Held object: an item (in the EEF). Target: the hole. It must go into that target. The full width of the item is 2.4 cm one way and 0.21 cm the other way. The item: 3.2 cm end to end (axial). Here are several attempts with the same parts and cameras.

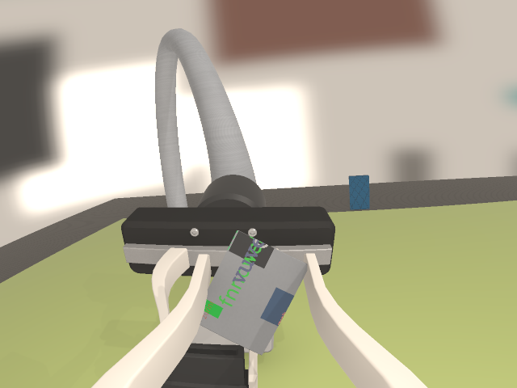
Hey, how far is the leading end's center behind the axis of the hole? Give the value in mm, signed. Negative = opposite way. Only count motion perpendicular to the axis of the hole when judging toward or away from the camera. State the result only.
-5.0
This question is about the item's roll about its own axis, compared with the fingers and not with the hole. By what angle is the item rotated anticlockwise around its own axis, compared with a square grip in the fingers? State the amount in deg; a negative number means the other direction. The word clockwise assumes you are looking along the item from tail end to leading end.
-3
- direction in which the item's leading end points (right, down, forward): [-0.44, 0.89, -0.12]

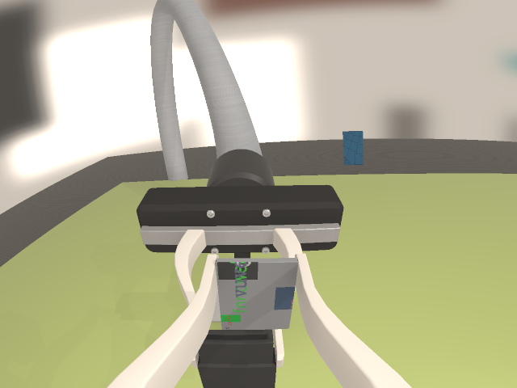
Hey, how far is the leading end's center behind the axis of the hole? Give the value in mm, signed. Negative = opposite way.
-3.0
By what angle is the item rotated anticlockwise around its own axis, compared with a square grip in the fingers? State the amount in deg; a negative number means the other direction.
2
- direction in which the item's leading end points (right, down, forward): [-0.02, 0.90, 0.43]

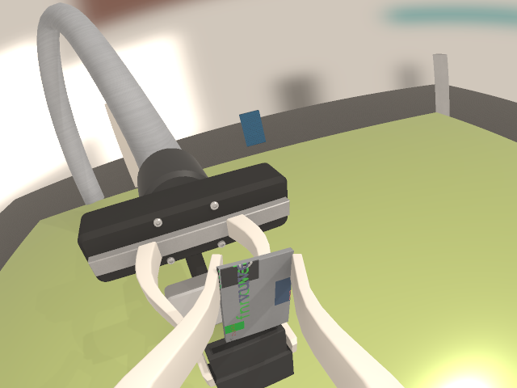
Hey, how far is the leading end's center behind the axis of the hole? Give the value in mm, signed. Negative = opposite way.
0.8
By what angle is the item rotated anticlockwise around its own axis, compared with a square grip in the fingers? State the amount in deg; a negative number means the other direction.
24
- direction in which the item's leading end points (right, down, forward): [0.00, 0.93, 0.37]

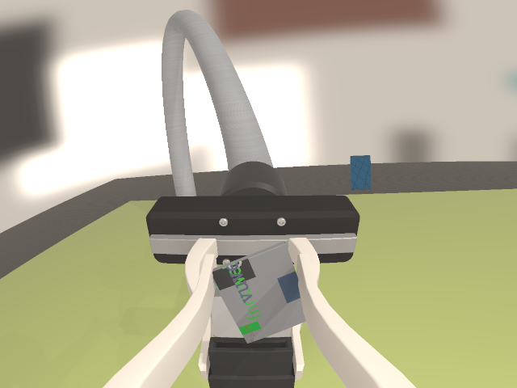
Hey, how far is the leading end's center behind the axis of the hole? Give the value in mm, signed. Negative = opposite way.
2.4
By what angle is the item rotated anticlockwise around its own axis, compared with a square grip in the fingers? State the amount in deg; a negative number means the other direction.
9
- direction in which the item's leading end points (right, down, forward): [0.33, 0.90, 0.29]

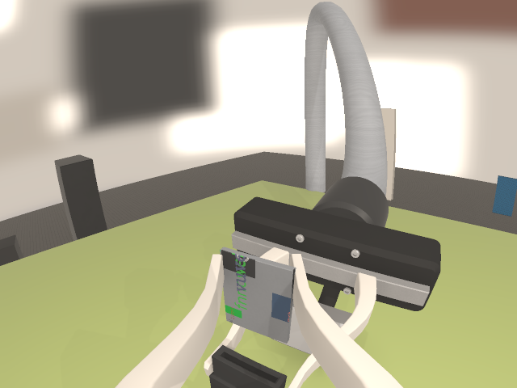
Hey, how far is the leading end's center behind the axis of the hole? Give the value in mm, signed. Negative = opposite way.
4.7
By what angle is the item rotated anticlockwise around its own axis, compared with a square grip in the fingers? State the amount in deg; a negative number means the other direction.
-28
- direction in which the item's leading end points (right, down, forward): [0.00, 0.93, 0.37]

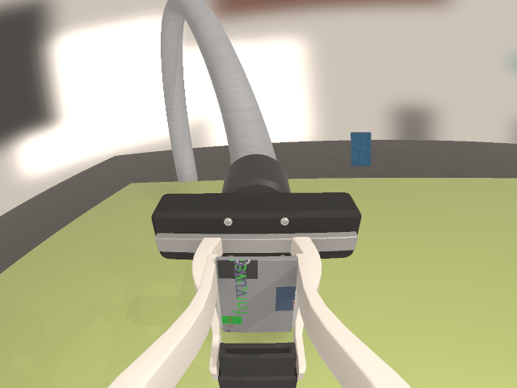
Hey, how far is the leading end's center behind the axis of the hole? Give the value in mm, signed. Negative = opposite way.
0.0
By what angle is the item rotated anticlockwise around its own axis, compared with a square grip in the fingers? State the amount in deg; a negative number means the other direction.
0
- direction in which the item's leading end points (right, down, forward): [0.00, 0.93, 0.37]

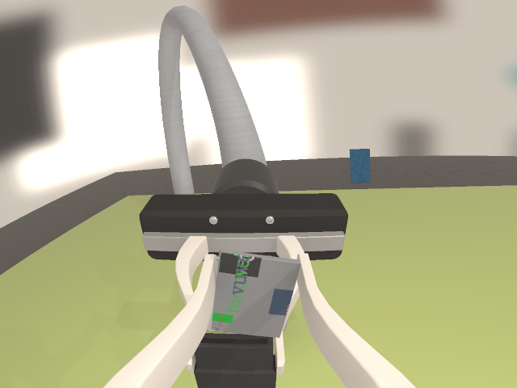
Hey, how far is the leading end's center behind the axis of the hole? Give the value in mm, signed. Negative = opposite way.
-2.7
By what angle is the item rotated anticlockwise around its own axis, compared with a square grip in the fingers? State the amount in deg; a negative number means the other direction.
0
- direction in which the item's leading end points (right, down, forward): [-0.16, 0.94, 0.30]

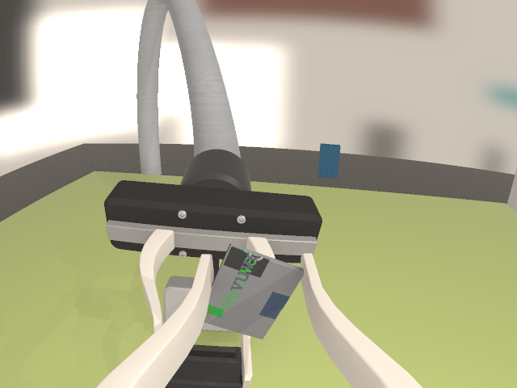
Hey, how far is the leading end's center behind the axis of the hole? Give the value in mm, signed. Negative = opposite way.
5.3
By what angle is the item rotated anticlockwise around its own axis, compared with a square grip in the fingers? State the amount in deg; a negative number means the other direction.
1
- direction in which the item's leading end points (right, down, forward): [-0.40, 0.87, 0.28]
